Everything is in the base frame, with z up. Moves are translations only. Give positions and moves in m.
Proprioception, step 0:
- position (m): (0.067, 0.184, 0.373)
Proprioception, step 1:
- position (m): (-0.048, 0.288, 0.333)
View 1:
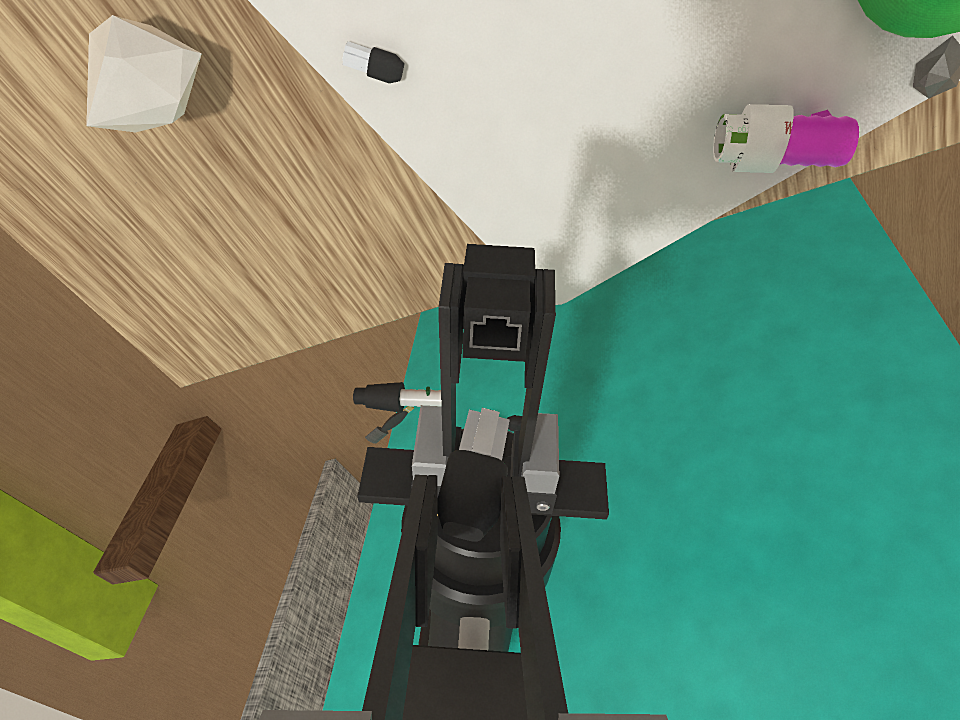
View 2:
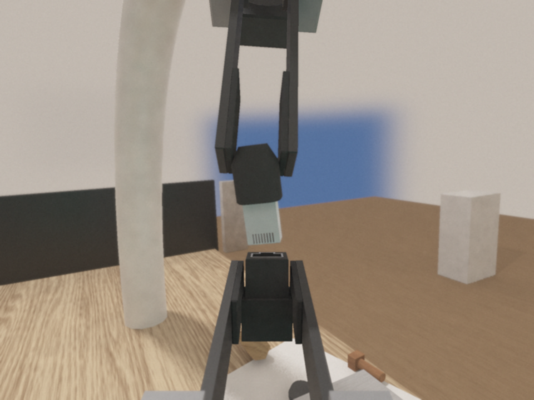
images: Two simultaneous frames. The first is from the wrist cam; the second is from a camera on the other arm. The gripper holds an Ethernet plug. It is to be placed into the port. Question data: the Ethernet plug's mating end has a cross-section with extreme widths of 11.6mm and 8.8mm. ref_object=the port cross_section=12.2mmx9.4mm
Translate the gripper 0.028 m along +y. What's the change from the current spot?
(0.000, 0.028, 0.000)
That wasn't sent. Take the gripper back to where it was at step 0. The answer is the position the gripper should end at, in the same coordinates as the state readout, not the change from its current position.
(0.067, 0.184, 0.373)
